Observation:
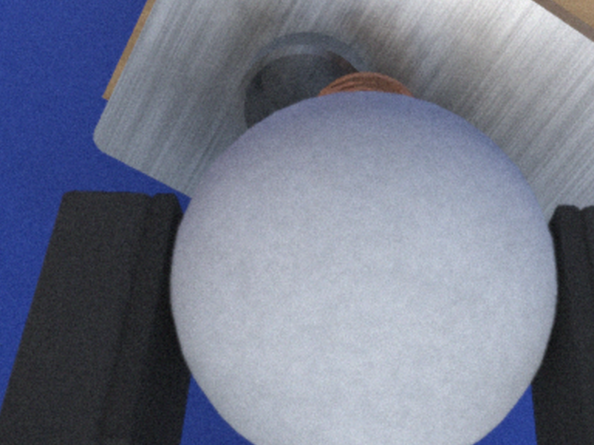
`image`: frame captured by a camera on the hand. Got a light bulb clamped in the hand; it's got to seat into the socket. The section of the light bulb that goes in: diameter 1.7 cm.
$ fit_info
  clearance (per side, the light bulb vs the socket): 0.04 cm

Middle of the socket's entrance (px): [305, 113]
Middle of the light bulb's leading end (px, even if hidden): [365, 126]
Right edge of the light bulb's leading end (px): [419, 134]
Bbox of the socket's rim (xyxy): [244, 53, 365, 168]
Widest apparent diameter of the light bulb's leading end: 109 px
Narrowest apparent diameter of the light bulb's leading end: 101 px
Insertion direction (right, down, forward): [0.01, -0.48, 0.88]
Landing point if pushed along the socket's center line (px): [366, 117]
